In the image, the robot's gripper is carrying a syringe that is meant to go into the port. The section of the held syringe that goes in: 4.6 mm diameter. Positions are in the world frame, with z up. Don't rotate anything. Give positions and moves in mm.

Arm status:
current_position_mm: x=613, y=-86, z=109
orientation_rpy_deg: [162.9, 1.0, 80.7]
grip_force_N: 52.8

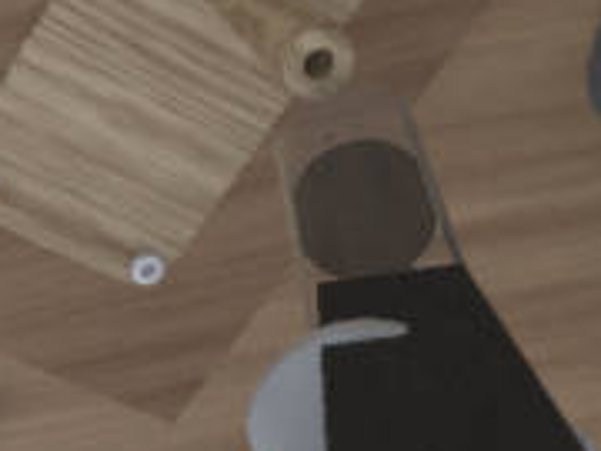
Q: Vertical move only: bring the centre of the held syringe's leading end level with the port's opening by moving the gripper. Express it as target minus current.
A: x=0, y=0, z=-7
